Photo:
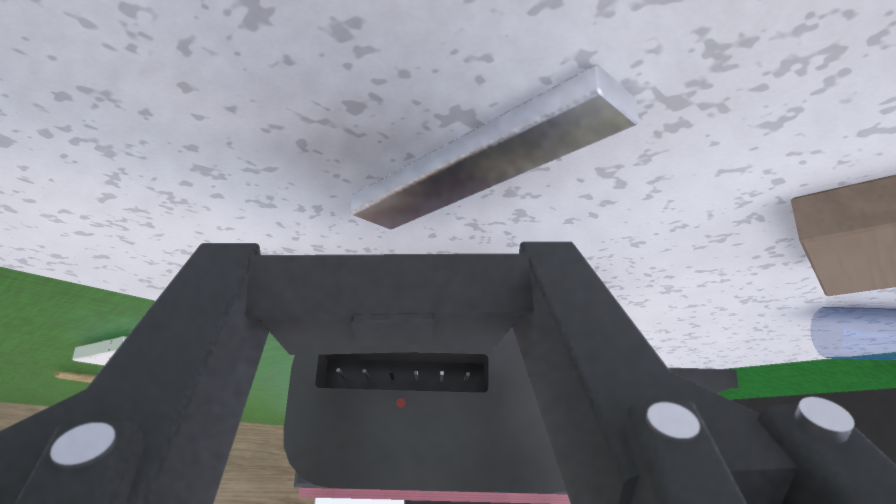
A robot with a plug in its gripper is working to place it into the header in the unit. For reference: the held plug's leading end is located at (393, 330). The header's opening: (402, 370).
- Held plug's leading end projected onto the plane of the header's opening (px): (400, 356)

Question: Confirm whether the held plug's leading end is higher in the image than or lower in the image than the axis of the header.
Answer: Higher

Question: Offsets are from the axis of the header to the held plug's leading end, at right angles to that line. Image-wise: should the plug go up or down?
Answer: Down
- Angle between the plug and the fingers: 49 degrees

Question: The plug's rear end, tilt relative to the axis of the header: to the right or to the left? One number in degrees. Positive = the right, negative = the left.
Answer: 4

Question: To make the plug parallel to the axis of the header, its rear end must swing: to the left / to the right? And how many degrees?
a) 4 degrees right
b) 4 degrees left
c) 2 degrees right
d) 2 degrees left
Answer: b
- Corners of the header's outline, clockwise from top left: (318, 349), (488, 354), (488, 392), (314, 387)
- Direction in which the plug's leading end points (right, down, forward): [-0.09, 0.36, 0.93]

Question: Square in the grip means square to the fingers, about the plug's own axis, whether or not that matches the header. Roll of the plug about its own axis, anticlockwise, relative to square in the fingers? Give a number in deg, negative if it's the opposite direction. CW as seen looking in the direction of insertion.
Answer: 0
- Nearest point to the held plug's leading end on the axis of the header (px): (396, 348)
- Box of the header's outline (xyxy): [314, 349, 488, 392]

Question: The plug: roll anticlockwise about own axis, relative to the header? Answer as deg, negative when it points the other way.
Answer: 4
